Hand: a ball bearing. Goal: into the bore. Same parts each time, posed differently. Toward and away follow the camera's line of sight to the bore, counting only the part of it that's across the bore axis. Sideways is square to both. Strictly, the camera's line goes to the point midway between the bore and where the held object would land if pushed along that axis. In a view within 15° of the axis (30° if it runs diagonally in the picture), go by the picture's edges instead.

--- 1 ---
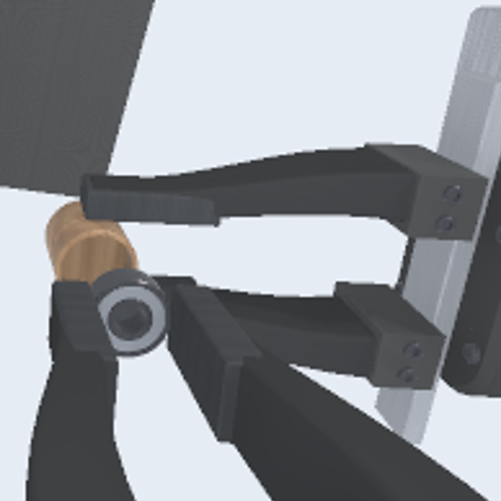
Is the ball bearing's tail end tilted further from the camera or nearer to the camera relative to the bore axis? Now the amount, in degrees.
nearer, 6°
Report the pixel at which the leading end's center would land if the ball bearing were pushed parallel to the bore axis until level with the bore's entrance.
[105, 266]

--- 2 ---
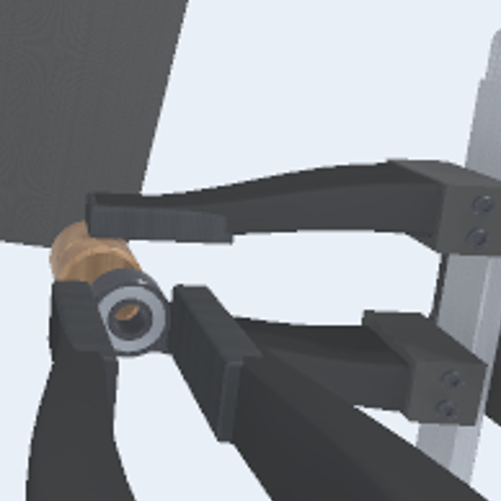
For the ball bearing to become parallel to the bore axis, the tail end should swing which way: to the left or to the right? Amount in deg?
0°
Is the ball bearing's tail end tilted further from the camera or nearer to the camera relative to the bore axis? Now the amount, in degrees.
0°
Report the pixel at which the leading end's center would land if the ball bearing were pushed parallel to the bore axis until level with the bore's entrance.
[116, 289]

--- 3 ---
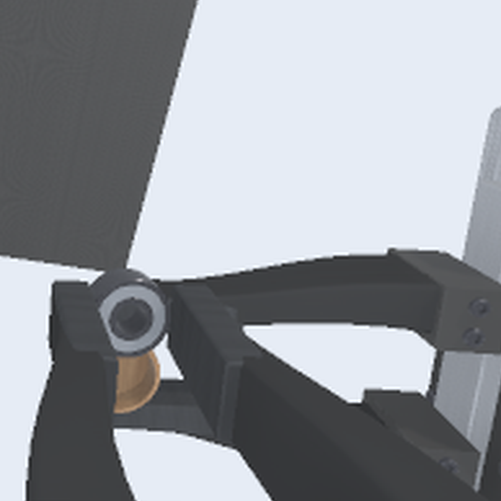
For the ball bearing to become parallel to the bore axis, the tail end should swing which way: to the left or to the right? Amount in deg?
left, 7°
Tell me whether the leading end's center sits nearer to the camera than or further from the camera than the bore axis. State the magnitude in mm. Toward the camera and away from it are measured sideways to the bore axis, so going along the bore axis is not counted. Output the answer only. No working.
nearer, 25.5 mm
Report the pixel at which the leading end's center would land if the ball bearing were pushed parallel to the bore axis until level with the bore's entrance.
[110, 282]

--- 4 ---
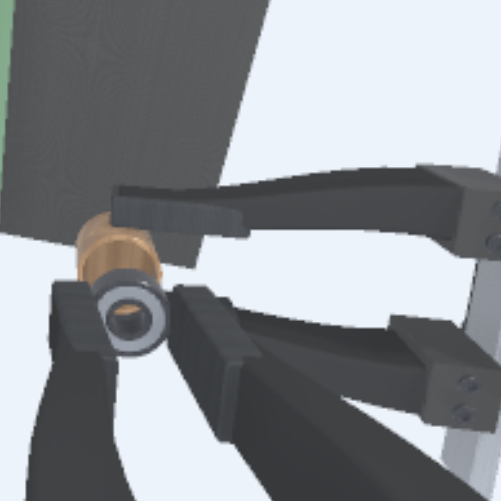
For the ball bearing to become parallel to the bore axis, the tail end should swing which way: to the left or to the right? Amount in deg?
0°
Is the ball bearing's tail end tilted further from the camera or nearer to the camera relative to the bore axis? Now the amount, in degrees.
0°
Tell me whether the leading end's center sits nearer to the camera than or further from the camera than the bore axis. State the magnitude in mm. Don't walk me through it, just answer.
nearer, 0.1 mm
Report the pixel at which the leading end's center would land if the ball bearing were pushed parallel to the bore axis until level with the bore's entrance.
[120, 275]

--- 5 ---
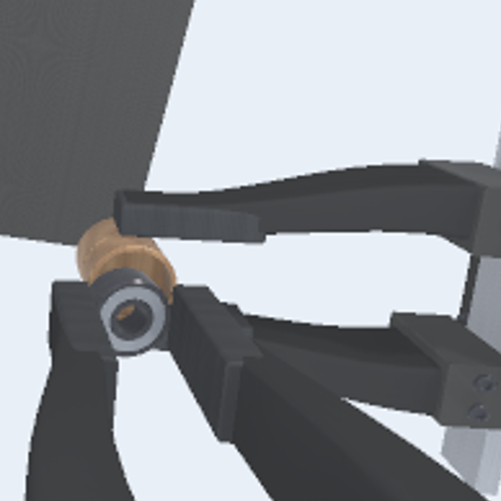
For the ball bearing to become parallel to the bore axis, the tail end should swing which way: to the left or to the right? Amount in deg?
left, 7°
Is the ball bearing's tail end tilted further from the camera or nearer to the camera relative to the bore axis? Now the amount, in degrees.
further, 5°
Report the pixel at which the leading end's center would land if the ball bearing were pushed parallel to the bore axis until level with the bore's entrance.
[114, 291]

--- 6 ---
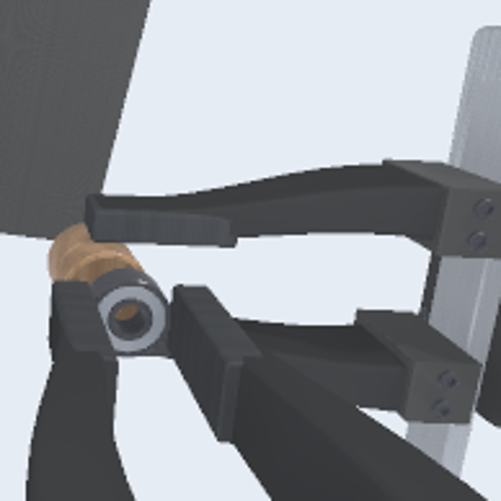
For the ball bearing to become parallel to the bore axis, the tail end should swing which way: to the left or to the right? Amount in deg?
right, 2°
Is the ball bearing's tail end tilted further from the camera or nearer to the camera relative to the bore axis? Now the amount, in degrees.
nearer, 3°
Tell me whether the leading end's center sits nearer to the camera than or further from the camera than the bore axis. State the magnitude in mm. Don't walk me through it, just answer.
further, 1.5 mm
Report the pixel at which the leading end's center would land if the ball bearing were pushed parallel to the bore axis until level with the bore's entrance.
[117, 295]
